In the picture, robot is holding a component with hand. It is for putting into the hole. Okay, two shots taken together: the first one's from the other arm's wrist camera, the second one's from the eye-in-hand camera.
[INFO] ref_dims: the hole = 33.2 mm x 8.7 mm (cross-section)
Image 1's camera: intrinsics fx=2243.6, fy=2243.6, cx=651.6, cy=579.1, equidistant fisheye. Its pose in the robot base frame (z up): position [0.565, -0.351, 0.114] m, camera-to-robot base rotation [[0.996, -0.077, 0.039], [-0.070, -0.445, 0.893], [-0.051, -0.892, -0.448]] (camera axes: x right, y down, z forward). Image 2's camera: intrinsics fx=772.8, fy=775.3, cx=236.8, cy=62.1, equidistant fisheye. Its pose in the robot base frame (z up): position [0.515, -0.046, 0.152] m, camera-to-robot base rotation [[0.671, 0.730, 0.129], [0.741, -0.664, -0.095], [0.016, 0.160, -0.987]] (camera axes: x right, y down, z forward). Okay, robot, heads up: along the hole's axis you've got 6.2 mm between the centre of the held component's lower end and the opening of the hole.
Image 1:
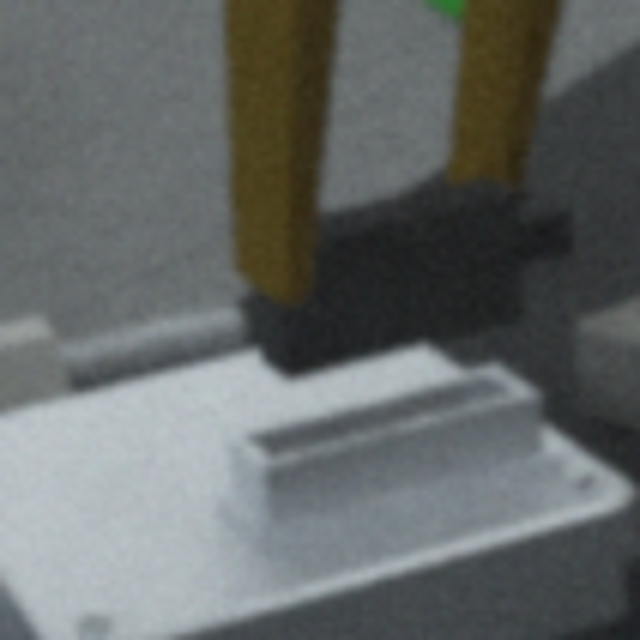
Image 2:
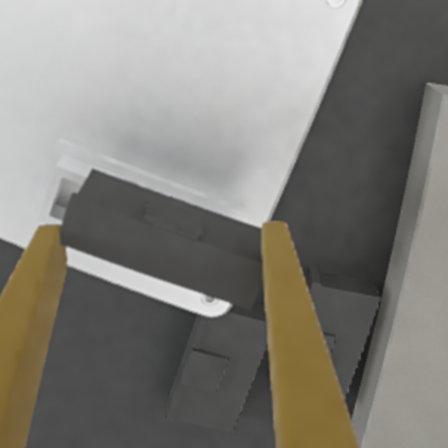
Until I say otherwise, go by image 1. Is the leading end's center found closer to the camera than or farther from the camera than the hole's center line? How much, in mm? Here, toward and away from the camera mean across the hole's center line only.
8 mm farther
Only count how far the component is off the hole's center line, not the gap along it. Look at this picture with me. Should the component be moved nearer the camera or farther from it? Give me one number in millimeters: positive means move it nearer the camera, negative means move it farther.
+8 mm
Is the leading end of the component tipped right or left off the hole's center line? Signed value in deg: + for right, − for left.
0
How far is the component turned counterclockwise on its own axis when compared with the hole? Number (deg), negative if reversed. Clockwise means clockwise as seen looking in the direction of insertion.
1
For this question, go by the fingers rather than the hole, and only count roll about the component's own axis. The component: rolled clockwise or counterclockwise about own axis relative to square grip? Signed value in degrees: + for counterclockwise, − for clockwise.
-22
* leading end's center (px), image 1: (394, 341)
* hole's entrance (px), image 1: (383, 414)
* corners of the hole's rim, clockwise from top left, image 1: (244, 436), (488, 372), (519, 393), (270, 458)
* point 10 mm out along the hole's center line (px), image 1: (374, 337)
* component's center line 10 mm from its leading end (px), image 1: (386, 266)
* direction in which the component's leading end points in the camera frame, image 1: [0.05, 0.89, 0.46]
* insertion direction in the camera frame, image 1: [0.05, 0.89, 0.45]
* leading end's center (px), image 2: (169, 218)
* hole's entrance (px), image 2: (134, 227)
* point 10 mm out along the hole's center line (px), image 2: (128, 247)
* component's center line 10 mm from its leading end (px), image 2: (165, 239)
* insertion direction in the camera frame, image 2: [-0.02, -0.16, 0.99]
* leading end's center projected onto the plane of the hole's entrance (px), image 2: (171, 206)
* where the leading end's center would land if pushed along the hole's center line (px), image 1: (399, 387)
